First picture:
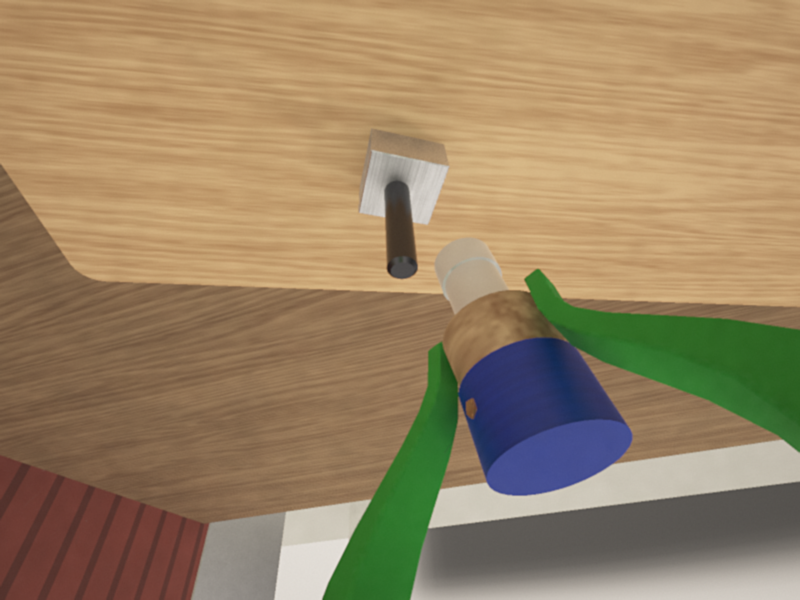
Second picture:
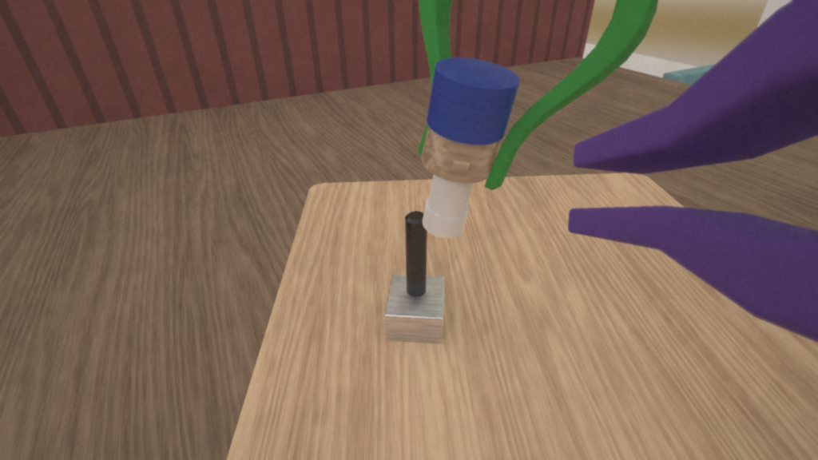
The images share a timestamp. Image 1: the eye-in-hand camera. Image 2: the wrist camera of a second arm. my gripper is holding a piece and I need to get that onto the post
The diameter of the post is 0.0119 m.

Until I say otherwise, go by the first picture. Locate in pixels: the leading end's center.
(462, 261)
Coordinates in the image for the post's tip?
(402, 270)
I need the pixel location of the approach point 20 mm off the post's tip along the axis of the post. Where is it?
(405, 312)
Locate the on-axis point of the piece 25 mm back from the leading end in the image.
(485, 310)
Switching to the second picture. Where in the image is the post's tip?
(416, 215)
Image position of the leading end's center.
(443, 224)
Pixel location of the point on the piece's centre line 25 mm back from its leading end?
(453, 180)
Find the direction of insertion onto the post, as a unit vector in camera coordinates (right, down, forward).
[0.01, 0.83, 0.56]
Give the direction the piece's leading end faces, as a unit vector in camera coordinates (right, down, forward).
[-0.13, 0.77, 0.63]
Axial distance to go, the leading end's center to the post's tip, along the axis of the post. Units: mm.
6 mm
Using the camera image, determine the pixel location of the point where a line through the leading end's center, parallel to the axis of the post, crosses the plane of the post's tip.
(442, 235)
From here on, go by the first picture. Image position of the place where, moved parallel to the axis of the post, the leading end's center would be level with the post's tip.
(459, 249)
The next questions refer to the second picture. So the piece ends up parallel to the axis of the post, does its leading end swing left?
No
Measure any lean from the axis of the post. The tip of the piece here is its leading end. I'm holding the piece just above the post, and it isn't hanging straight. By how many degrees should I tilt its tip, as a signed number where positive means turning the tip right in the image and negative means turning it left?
7.9°
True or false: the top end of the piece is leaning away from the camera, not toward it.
False
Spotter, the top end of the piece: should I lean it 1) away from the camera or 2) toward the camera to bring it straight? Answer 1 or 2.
1
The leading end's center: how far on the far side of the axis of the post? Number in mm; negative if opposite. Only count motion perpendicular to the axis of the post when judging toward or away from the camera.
-18
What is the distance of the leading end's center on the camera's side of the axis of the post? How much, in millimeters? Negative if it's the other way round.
18
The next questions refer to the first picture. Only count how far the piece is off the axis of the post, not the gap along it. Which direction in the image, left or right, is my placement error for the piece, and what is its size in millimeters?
Right, 21 mm
